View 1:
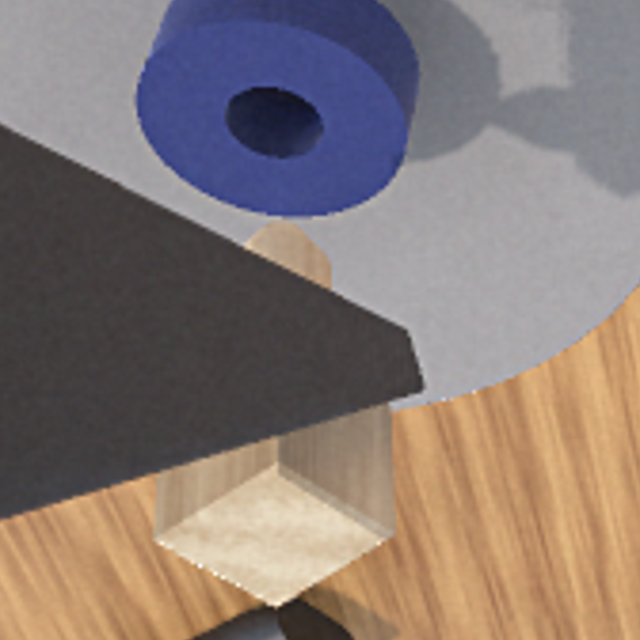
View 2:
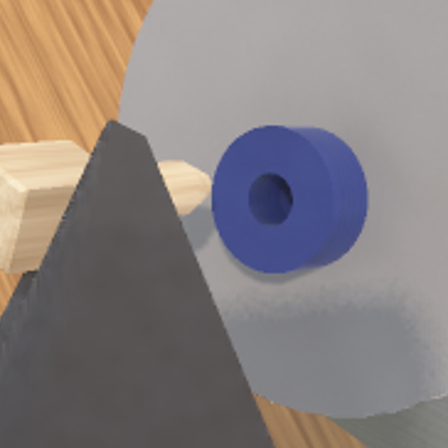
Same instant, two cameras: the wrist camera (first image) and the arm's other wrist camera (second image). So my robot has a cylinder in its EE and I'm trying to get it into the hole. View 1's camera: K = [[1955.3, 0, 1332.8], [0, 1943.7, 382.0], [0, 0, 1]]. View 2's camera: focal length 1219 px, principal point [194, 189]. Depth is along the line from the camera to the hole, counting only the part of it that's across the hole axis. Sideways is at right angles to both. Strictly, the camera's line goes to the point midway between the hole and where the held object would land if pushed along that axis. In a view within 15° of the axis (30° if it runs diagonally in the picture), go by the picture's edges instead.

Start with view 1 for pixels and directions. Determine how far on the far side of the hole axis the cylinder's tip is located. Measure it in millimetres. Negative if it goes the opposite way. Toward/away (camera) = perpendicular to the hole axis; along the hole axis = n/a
2.5

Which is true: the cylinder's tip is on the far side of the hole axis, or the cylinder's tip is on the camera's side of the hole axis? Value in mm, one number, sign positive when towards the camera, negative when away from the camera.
-2.5

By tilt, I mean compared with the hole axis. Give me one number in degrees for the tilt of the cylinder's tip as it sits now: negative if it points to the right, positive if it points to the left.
+8.0°

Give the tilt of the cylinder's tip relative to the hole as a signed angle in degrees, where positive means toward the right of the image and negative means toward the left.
-8.0°

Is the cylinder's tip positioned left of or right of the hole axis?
right

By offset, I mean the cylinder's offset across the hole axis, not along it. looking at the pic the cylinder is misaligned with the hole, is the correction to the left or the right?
to the left

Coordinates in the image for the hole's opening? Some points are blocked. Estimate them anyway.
[274, 123]

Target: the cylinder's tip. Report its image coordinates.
[281, 236]

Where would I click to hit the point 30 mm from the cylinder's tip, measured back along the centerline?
[277, 516]

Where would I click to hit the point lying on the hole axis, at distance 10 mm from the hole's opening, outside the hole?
[251, 199]

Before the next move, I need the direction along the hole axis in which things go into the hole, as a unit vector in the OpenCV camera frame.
[-0.20, -0.68, 0.70]

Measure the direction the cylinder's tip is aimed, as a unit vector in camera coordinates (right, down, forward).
[-0.34, -0.68, 0.65]

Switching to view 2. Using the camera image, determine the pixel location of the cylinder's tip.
[203, 185]

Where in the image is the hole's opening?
[270, 199]

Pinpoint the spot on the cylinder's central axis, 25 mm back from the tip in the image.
[43, 204]

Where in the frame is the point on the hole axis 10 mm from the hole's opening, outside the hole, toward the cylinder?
[224, 202]

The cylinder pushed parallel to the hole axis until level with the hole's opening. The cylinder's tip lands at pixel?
[251, 183]

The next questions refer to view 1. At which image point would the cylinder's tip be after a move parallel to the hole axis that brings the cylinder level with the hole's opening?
[304, 156]

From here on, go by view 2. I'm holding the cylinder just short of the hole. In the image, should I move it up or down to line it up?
down

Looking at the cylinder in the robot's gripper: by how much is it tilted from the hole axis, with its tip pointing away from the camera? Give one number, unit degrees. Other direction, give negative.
-7.8

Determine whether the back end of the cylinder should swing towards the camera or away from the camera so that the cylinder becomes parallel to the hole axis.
towards
